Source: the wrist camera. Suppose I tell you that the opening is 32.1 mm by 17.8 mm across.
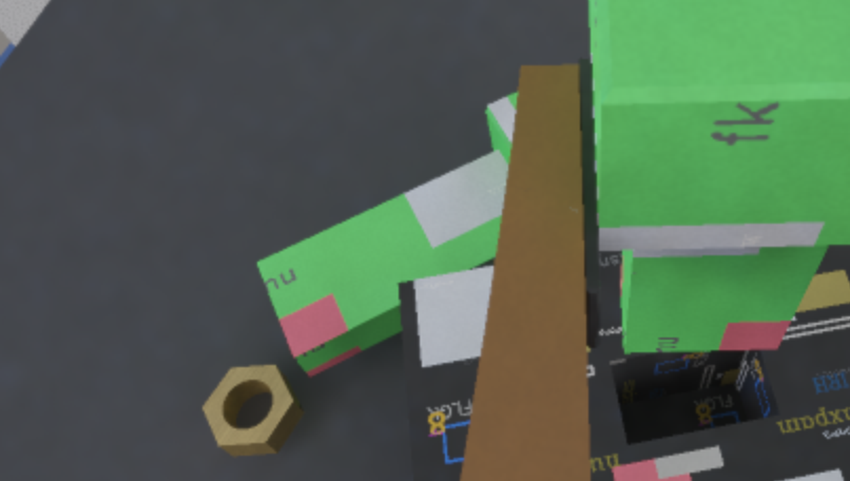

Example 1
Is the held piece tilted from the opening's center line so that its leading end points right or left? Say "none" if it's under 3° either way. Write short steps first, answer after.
Leading end at (697, 315)
50 mm back along its center line: (732, 178)
If it were straight, that would be at (728, 176)
The difference has a component of 4.4 px right
At about 7.21 px/mm, that's 4.4 / 7.21 = 0.6 mm
Its back end leans asin(0.6 / 50) = 1° that way, so its leading end points left
Final answer: none
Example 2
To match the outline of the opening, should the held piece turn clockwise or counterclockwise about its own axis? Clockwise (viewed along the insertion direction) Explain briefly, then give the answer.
Across its leading end, its midline runs from (622, 317) to (771, 313)
Matched to the opening, that would run from (623, 328) to (769, 302)
So it's rolled about 9° clockwise
Final answer: Counterclockwise
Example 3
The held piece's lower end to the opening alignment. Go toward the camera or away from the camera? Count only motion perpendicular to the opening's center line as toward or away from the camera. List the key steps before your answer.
Leading end at (697, 315), opening at (693, 387)
Gap along the axis ≈ 26.4 mm
Pushed straight in, it lands at (685, 364)
Its miss has a component of 20.6 px away from the camera
Scale that way ≈ 4.57 px/mm
Offset = 20.6 / 4.57 = 4.5 mm
Final answer: Toward
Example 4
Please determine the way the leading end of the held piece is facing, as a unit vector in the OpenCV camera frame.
[0.01, 0.55, 0.84]
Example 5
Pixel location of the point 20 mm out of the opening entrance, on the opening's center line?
(702, 353)
